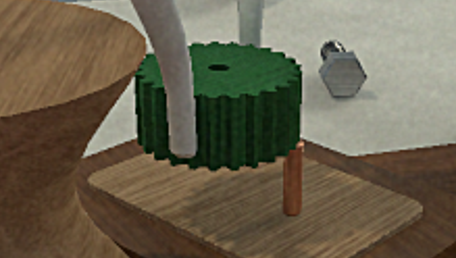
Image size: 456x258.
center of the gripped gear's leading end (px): (219, 136)
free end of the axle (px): (294, 141)
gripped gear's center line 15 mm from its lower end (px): (219, 88)
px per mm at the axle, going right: 3.4
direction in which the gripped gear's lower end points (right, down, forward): [-0.05, 0.89, 0.44]
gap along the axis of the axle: 0.4 mm
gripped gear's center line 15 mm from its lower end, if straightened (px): (219, 88)
